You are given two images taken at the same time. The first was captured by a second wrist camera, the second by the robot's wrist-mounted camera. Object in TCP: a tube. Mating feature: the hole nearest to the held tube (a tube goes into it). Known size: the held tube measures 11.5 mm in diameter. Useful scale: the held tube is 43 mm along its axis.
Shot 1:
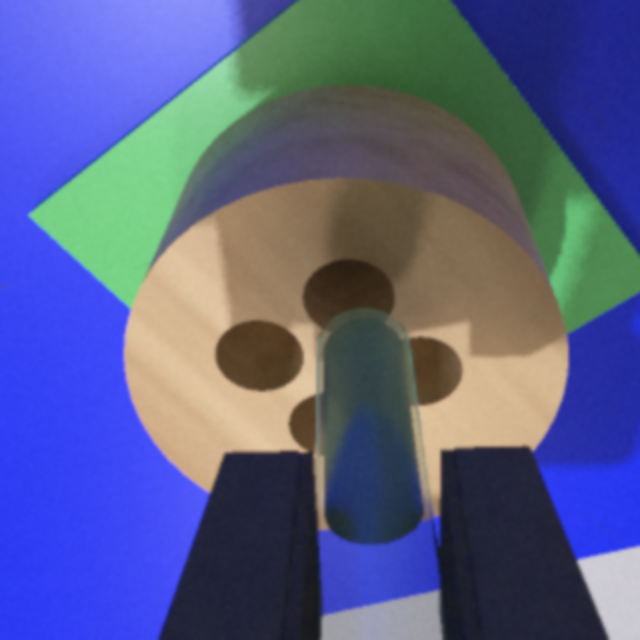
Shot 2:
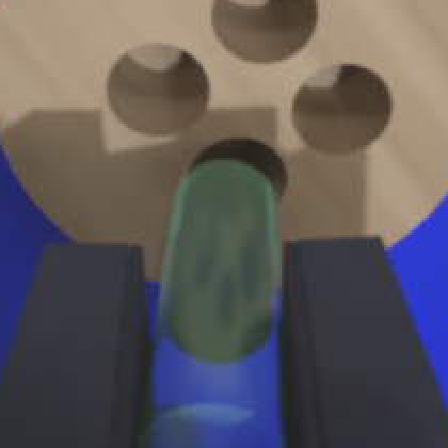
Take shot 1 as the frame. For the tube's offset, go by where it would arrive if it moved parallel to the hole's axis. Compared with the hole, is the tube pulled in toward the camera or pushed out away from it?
Pushed out
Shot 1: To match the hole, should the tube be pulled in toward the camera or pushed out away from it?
Pulled in
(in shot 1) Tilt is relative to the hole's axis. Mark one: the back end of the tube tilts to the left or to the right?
right
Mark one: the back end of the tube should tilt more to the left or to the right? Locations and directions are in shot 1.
left
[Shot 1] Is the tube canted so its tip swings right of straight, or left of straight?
Left
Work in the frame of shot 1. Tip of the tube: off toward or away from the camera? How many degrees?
Toward, 4°
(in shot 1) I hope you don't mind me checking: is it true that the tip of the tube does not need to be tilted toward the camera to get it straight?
Yes
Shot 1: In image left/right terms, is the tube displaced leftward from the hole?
No
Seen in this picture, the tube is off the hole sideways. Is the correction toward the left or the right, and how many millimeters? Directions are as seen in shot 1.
Toward the left, 2 mm
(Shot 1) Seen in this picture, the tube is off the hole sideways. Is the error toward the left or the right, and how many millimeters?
Toward the right, 2 mm
